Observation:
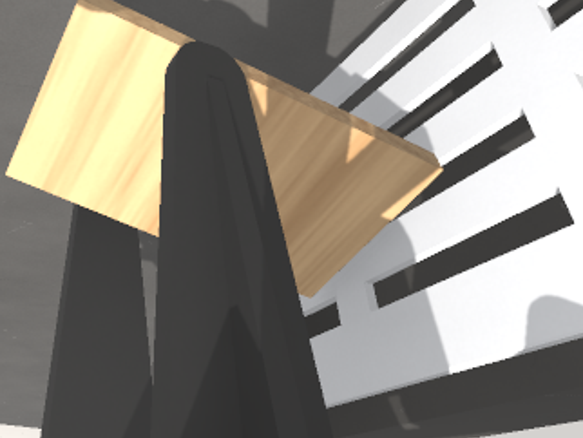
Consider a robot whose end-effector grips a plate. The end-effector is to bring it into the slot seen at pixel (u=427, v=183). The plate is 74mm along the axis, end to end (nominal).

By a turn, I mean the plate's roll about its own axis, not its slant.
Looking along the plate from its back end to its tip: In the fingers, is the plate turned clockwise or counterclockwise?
Counterclockwise
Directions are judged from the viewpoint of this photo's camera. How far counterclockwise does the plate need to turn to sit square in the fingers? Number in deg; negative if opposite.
-16
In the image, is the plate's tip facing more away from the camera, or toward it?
Away
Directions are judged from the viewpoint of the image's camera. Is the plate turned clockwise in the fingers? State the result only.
No
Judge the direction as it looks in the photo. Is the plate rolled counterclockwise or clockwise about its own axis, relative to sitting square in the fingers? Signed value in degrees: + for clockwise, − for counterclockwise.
-16
